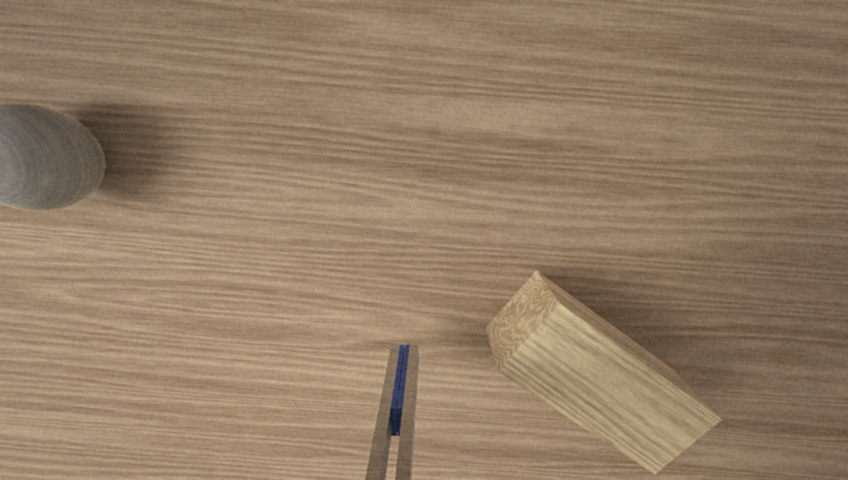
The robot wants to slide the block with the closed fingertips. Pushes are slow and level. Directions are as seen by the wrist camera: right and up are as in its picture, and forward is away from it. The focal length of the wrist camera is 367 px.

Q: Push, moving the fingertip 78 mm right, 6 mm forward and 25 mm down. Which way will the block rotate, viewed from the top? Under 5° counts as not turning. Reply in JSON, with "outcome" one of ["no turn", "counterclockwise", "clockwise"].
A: {"outcome": "no turn"}

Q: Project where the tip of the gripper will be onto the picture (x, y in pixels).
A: (583, 408)
